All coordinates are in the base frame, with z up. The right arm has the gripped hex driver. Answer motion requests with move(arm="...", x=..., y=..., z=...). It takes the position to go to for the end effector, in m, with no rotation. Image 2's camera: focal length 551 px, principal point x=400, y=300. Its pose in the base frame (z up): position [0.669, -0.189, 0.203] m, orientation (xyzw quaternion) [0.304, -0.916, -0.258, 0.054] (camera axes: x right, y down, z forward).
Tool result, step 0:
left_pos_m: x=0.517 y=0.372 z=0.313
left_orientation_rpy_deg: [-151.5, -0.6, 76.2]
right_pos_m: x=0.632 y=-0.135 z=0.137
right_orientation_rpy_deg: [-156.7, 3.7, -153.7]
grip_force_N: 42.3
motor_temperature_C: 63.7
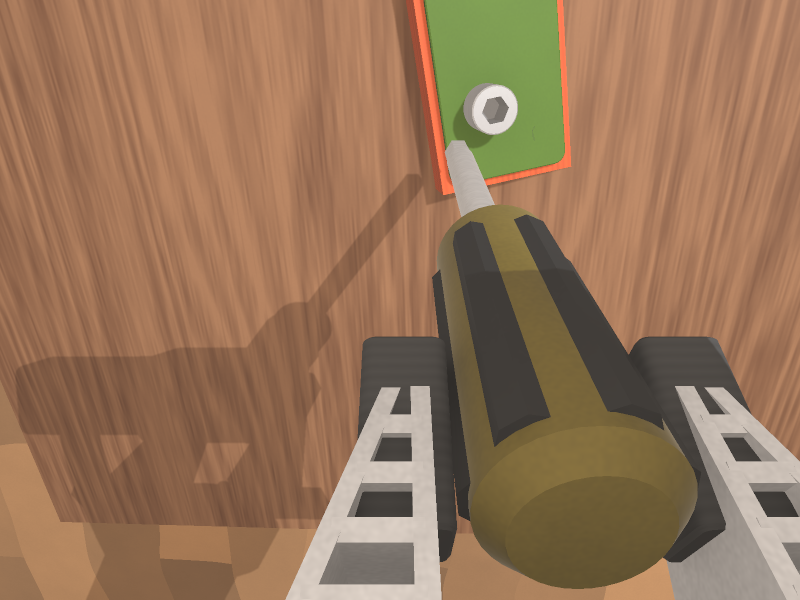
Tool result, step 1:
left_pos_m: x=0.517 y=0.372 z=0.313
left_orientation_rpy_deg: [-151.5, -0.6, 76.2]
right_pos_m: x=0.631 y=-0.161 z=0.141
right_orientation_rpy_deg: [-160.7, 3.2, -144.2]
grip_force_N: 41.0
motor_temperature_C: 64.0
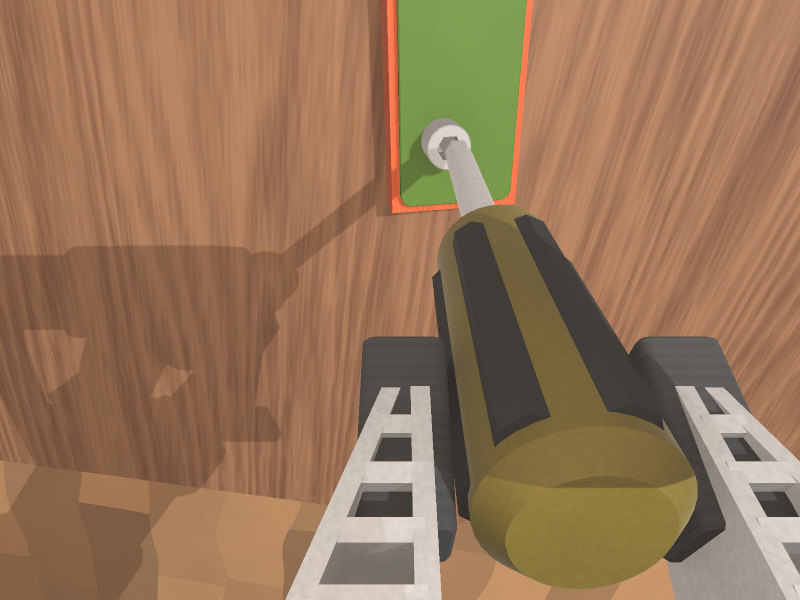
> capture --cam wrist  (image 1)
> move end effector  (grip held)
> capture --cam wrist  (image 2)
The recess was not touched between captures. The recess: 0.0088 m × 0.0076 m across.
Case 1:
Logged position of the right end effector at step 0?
x=0.632 y=-0.135 z=0.137
